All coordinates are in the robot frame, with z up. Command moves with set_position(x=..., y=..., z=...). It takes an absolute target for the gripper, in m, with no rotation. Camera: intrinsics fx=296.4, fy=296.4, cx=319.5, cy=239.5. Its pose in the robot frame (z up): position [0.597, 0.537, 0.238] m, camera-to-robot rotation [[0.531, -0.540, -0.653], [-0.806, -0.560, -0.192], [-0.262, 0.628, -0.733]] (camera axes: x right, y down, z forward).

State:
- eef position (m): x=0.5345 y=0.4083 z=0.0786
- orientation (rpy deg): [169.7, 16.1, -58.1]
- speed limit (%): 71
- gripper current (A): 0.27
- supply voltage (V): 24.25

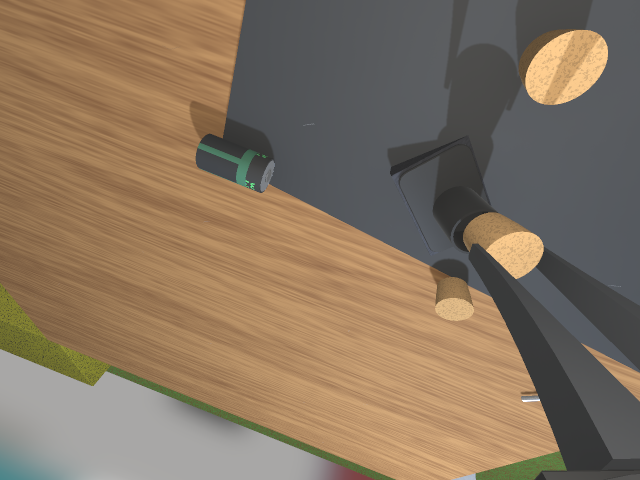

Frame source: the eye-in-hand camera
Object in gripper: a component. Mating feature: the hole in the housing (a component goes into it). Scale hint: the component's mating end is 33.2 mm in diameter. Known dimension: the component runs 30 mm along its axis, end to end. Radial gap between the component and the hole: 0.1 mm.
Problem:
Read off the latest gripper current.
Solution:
0.27 A

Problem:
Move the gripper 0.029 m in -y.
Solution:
set_position(x=0.5345, y=0.3793, z=0.0786)

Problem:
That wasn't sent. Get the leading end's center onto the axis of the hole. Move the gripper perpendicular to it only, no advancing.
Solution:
set_position(x=0.5301, y=0.4048, z=0.0794)
